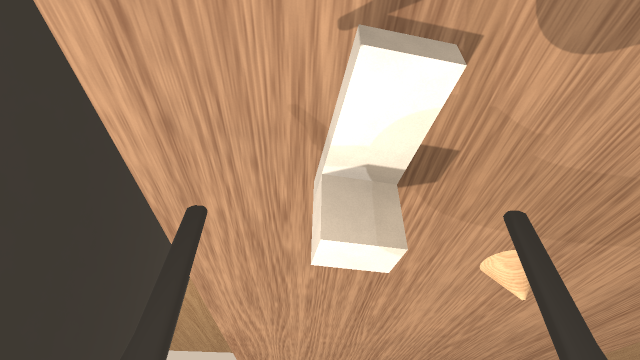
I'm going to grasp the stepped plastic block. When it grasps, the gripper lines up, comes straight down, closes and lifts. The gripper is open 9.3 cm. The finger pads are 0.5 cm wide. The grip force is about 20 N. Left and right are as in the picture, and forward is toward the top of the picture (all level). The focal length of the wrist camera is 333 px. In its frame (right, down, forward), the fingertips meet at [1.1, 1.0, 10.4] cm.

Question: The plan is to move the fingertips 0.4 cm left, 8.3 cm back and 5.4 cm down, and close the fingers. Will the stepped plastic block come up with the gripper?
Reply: No.

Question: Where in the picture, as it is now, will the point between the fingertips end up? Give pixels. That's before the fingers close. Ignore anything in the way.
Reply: [333, 216]

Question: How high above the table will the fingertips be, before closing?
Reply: 2.7 cm
